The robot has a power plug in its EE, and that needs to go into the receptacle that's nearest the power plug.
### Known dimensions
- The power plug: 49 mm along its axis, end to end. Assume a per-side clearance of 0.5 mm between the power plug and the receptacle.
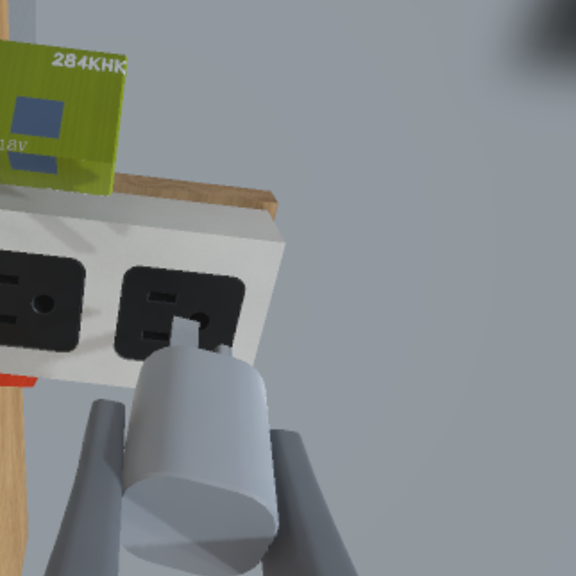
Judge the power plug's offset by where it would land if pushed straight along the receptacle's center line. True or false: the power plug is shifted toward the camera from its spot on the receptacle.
True

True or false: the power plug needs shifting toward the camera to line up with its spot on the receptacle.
False
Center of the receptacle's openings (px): [177, 319]
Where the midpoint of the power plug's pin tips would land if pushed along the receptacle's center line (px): [193, 311]
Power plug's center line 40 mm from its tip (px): [193, 482]
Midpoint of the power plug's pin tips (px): [199, 345]
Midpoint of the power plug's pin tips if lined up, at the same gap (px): [181, 354]

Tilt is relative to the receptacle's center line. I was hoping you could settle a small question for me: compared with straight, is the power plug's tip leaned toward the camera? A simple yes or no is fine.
Yes

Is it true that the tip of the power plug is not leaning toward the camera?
No
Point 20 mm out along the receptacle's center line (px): [183, 365]

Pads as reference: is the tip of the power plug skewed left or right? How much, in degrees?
Right, 6°
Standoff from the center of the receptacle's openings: 16 mm

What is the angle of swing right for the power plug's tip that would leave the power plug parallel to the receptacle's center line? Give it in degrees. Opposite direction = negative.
-8
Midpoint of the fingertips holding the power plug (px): [190, 433]
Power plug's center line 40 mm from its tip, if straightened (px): [221, 473]

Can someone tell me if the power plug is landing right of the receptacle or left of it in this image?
It's landing right of it.

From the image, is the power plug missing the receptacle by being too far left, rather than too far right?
No
